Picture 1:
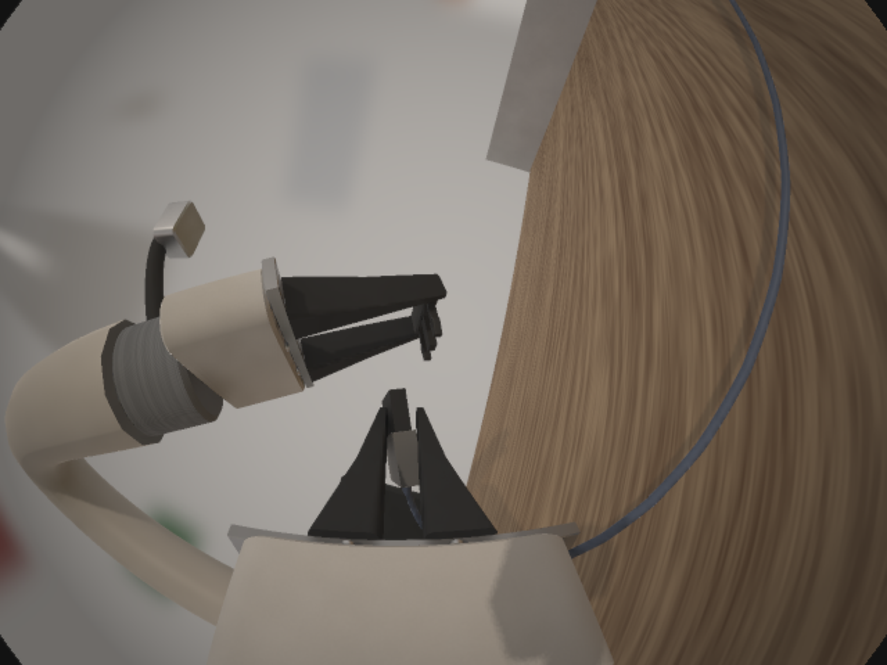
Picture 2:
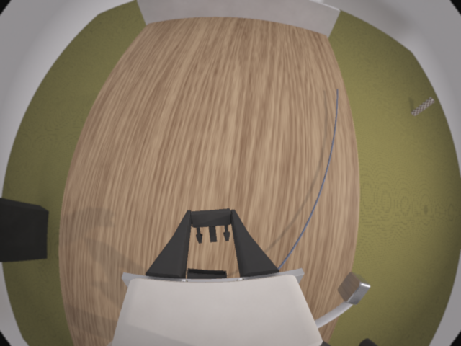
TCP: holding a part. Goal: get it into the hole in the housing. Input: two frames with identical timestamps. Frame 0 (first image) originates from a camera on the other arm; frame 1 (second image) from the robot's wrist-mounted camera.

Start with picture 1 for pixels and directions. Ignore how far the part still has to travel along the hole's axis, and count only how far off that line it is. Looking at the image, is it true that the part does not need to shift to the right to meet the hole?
Yes
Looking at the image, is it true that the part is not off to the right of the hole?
No
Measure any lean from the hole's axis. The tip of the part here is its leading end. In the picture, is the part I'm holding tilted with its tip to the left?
No
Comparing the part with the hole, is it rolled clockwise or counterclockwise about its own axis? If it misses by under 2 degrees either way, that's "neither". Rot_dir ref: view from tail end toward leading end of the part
neither
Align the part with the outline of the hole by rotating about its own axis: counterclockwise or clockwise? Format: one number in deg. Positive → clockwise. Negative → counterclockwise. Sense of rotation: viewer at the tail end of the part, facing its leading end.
0
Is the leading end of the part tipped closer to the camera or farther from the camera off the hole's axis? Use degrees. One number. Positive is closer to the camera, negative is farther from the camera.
10
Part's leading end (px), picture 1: (432, 348)
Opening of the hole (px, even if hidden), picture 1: (392, 395)
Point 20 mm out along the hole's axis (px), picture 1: (387, 359)
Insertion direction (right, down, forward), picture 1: [0.17, 0.94, -0.30]
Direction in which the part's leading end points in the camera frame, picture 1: [0.21, 0.86, -0.46]
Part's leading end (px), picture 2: (213, 241)
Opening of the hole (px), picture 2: (207, 272)
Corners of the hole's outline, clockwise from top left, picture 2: (189, 269), (225, 271), (225, 274), (188, 272)
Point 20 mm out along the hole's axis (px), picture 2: (208, 257)
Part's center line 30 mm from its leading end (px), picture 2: (210, 216)
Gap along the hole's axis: 23 mm
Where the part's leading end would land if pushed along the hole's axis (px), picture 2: (211, 257)
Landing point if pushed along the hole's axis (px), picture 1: (439, 388)
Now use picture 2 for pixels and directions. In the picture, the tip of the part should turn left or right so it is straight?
left
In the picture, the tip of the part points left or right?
right
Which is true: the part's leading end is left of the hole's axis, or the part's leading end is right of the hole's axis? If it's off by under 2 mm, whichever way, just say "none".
Right
